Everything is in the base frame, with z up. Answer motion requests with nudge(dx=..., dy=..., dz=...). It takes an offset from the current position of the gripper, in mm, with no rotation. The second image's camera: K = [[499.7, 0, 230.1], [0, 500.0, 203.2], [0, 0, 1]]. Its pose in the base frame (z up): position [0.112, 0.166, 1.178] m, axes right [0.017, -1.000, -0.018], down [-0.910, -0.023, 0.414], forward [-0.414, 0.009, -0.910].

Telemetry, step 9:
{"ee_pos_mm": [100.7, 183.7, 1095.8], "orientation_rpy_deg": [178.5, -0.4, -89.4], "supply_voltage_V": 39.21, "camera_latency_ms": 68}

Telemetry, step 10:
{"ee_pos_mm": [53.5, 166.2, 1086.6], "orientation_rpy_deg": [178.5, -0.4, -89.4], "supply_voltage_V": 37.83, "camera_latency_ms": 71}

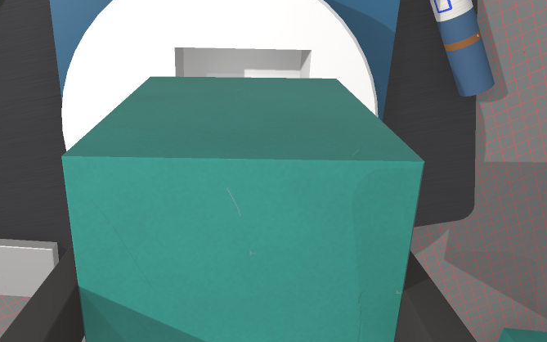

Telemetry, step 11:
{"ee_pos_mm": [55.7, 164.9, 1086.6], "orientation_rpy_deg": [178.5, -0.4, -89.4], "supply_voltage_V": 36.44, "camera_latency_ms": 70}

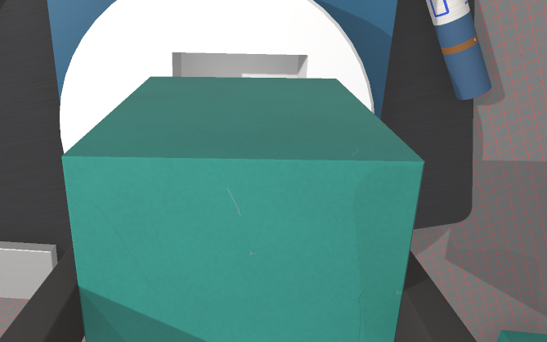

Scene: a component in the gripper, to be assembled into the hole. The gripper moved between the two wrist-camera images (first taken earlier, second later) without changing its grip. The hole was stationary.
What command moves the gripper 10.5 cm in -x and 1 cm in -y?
nudge(dx=-105.0, dy=-10.0, dz=0.0)
